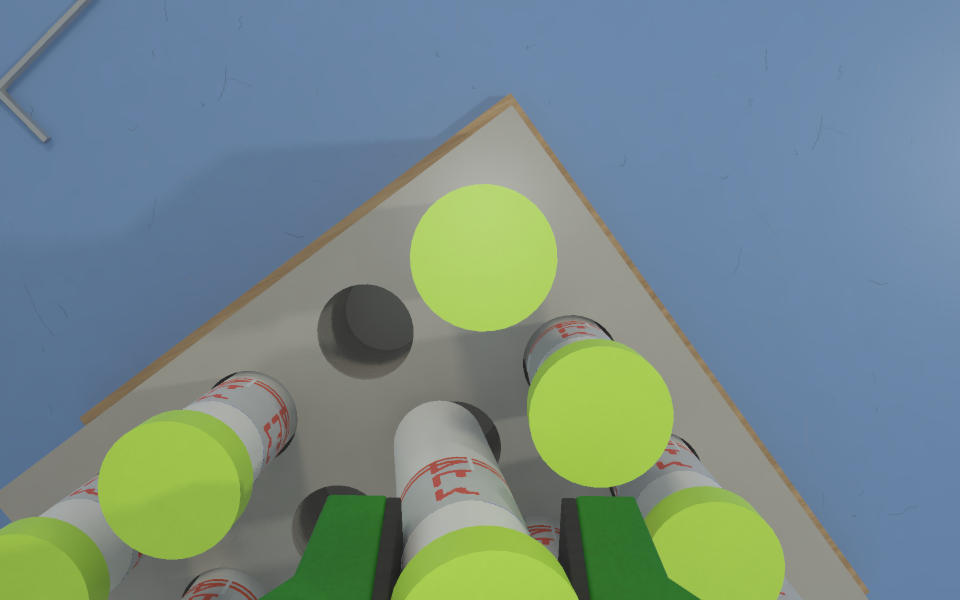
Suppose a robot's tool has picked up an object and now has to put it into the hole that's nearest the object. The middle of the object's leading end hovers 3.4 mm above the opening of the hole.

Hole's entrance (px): (453, 447)
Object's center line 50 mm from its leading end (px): (458, 521)
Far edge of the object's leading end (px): (432, 482)
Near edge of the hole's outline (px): (460, 401)
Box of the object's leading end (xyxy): [398, 404, 478, 482]
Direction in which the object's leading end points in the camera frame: [-0.11, -0.11, 0.99]
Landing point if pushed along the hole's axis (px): (439, 439)
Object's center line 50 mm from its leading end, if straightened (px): (423, 523)
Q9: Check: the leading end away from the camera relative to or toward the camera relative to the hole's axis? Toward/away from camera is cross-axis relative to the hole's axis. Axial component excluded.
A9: Toward
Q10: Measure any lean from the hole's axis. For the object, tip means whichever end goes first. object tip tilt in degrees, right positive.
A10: -7
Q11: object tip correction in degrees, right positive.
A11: 7
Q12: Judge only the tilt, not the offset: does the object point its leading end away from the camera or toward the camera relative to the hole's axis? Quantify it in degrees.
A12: Away, 1°
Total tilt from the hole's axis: 7°
